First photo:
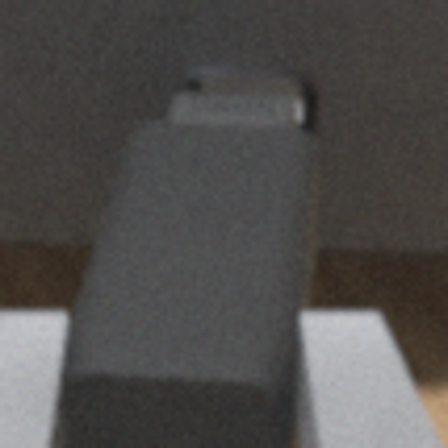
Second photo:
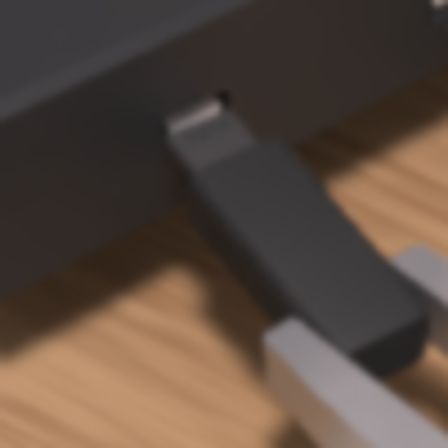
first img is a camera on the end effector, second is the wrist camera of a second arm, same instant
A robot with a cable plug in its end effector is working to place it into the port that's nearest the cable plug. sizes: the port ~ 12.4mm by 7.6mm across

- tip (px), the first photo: (234, 128)
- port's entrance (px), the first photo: (251, 114)
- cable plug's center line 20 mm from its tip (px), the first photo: (212, 233)
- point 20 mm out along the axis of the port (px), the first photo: (258, 197)
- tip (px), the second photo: (198, 137)
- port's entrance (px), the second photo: (198, 123)
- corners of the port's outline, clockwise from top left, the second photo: (163, 119), (229, 86), (232, 126), (167, 159)
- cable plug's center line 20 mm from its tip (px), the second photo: (270, 221)
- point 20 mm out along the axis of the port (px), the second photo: (282, 190)
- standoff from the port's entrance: 2.0 mm
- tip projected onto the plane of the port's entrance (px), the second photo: (190, 130)
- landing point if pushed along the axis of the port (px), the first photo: (234, 120)

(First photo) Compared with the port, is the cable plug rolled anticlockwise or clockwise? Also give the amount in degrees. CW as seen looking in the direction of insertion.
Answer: 1 degree anticlockwise

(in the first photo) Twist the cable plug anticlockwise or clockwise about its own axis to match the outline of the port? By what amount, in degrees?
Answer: 1 degree clockwise

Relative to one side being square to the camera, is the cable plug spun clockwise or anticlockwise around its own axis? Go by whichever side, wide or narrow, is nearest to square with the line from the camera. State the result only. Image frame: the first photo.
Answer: anticlockwise

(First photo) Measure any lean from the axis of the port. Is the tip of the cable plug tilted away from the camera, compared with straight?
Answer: No

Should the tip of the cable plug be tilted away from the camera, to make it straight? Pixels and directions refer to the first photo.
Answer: Yes

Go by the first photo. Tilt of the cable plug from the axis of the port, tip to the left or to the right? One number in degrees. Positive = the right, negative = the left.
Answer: +7

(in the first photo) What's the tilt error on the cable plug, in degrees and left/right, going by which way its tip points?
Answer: 7° right
